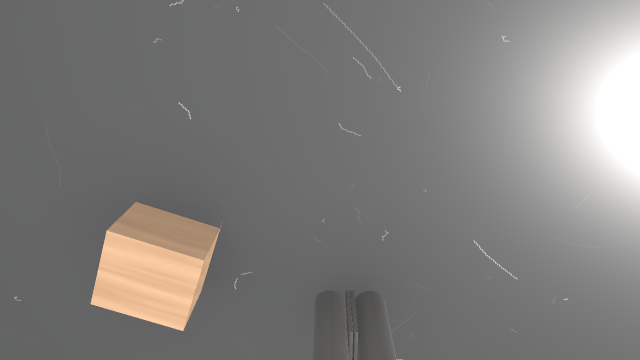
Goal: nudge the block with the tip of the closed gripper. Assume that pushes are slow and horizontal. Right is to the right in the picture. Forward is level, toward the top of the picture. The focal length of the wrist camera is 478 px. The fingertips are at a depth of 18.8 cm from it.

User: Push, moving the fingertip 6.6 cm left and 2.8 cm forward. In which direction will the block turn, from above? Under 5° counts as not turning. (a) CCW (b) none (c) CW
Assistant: a

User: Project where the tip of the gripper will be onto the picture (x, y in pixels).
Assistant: [174, 252]

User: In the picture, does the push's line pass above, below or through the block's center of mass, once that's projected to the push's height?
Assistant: Above it
